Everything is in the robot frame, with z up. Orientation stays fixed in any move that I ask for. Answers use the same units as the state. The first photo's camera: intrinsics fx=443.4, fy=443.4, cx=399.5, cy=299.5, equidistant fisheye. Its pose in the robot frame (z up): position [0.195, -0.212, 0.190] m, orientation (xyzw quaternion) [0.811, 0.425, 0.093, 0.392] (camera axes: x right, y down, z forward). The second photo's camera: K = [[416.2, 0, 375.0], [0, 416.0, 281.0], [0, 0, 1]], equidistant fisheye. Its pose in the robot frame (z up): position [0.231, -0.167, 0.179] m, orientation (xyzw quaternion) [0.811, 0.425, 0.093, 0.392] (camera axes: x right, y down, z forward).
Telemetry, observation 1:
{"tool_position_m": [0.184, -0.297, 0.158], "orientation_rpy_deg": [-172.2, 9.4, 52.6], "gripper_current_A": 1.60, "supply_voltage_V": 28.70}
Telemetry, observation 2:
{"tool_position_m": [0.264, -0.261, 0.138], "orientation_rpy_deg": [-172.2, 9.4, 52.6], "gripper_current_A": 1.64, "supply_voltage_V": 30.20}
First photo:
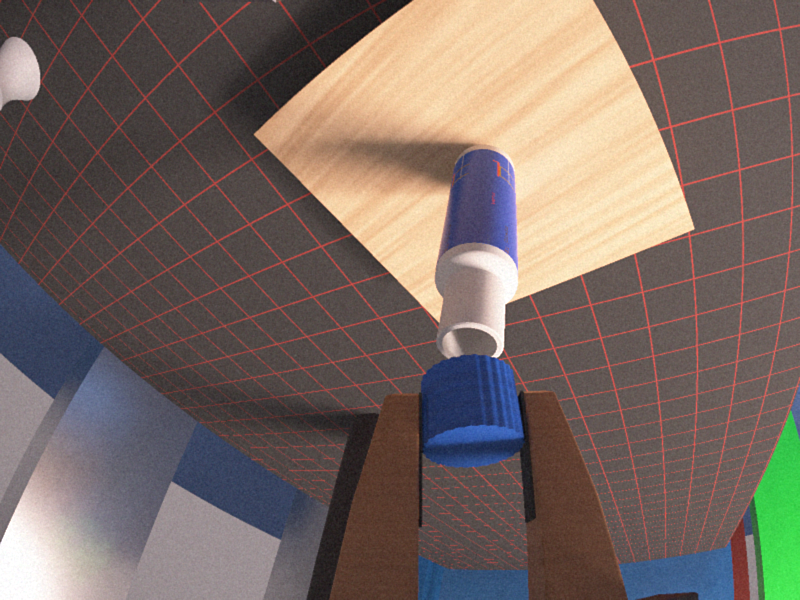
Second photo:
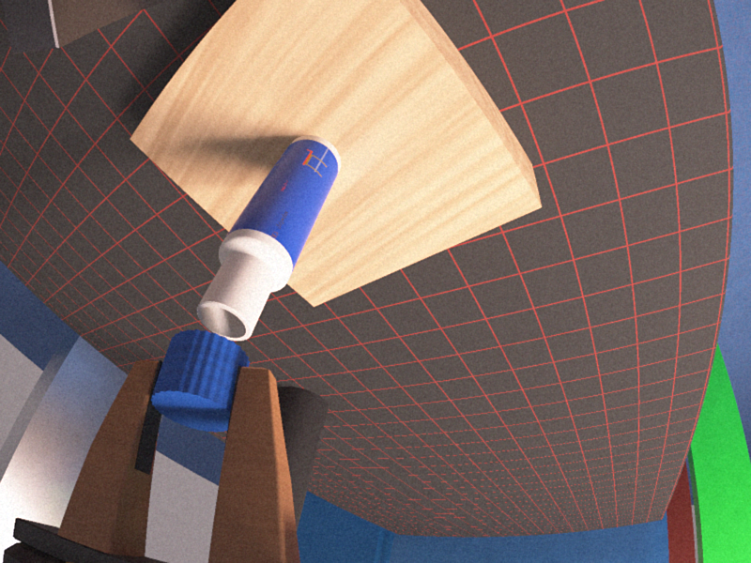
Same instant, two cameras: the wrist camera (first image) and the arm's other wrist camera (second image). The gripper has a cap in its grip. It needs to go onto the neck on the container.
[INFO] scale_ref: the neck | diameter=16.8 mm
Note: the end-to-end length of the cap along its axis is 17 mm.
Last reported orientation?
[-172.2, 9.4, 52.6]
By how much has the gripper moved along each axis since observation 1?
[0.080, 0.036, -0.020]
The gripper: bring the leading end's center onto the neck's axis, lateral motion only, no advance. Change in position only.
[0.000, 0.000, 0.000]
